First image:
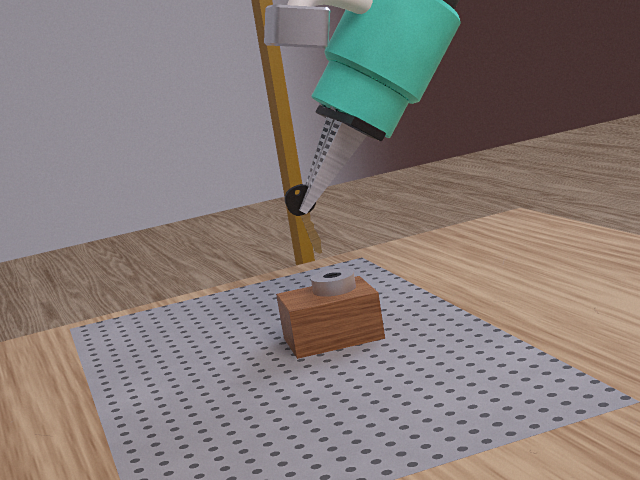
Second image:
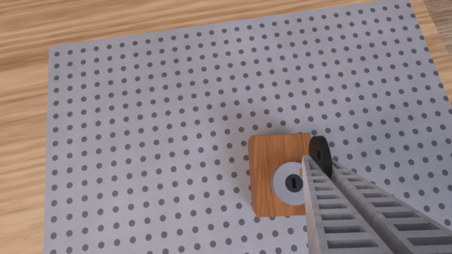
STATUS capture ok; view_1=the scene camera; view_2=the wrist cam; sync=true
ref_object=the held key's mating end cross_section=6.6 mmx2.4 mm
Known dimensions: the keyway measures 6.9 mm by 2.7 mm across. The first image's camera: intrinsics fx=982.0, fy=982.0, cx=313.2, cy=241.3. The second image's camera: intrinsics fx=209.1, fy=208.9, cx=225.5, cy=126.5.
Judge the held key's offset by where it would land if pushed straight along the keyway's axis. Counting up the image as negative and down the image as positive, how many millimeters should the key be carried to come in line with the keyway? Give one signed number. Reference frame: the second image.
+5.3 mm
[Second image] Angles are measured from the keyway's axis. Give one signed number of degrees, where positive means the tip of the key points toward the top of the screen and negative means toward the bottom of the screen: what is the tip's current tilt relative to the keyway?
-11
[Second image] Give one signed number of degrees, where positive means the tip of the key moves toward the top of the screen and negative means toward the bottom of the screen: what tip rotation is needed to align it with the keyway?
11
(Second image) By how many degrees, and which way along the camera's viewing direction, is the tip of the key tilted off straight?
8° away from the camera
